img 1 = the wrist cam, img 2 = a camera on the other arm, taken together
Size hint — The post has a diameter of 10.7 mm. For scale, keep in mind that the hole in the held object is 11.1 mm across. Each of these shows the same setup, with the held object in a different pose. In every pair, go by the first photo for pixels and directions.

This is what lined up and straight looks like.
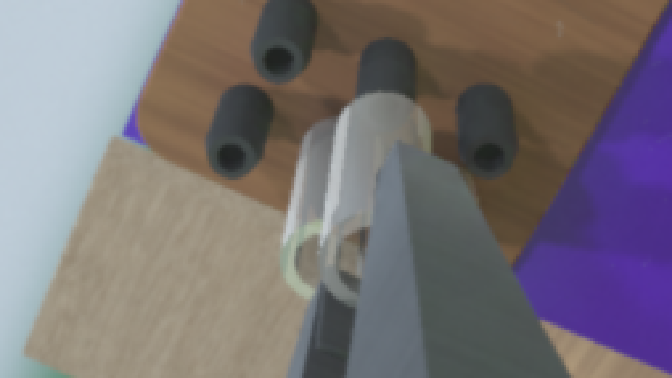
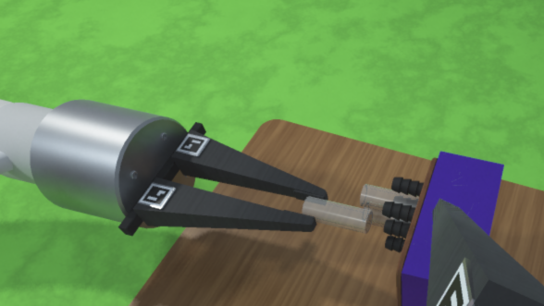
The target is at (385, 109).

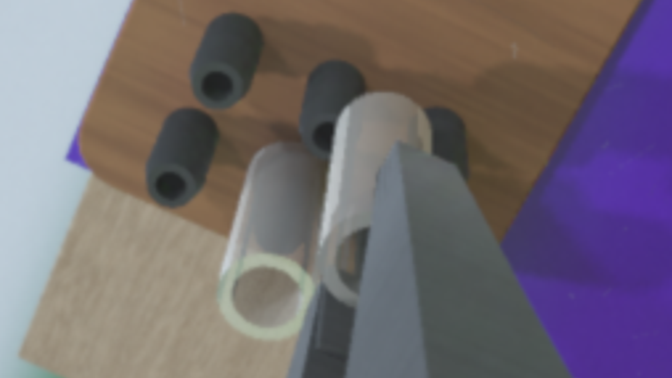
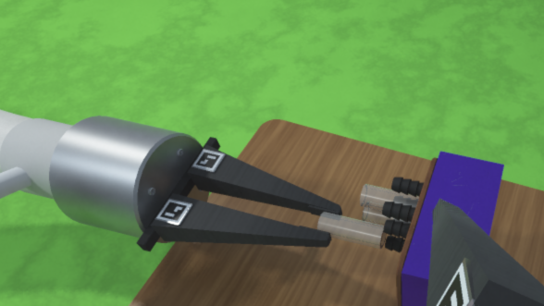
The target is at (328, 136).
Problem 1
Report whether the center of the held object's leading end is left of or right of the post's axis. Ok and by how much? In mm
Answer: 8.8 mm right
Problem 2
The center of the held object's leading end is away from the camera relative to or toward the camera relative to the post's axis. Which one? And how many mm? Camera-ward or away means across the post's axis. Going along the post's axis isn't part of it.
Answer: 1.3 mm toward
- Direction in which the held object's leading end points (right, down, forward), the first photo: [0.00, -0.40, 0.92]

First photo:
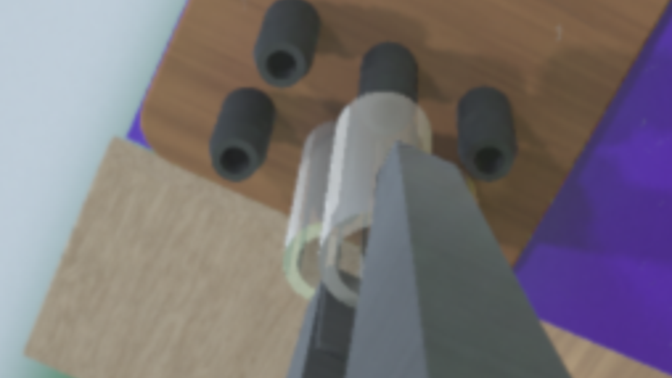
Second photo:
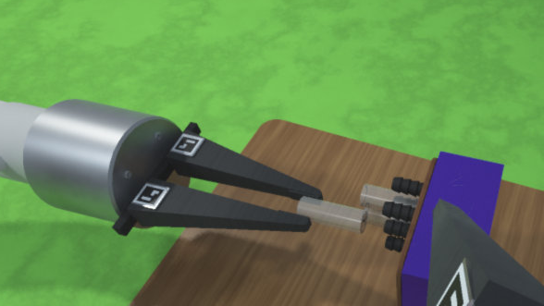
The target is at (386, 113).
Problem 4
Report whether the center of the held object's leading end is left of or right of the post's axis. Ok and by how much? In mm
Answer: 0.3 mm left
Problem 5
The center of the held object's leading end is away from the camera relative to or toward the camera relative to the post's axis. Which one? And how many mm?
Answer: 1.8 mm toward
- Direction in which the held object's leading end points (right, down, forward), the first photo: [0.00, -0.40, 0.92]

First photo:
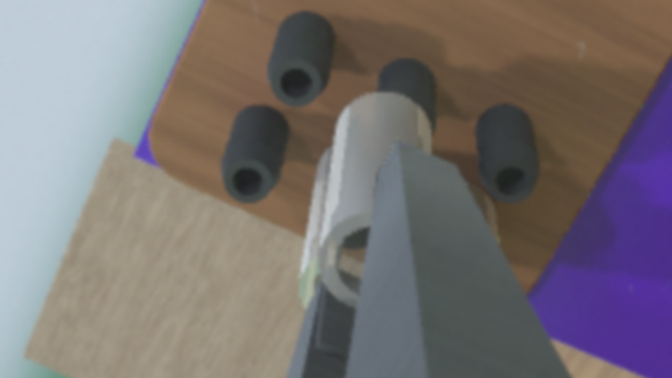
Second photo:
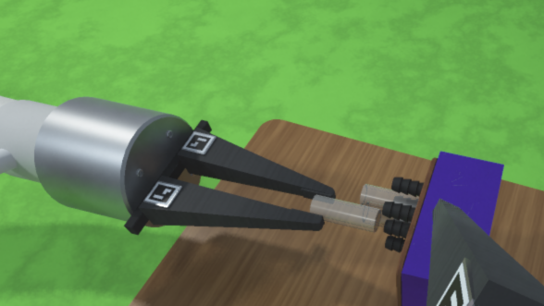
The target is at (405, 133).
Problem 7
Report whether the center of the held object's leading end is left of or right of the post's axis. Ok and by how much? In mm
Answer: 3.5 mm left
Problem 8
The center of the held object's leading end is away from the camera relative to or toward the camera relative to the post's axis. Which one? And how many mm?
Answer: 1.5 mm toward
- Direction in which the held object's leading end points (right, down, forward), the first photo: [0.00, -0.40, 0.92]

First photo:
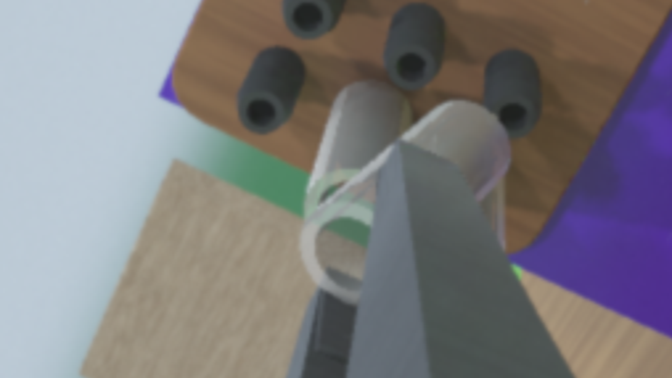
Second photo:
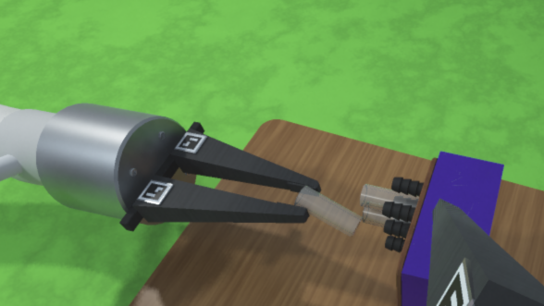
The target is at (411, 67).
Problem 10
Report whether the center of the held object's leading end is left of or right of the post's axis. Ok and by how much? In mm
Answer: 10.4 mm right
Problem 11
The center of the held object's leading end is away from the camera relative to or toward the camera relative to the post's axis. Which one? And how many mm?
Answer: 5.0 mm away
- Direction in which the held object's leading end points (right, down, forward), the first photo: [0.39, -0.33, 0.86]
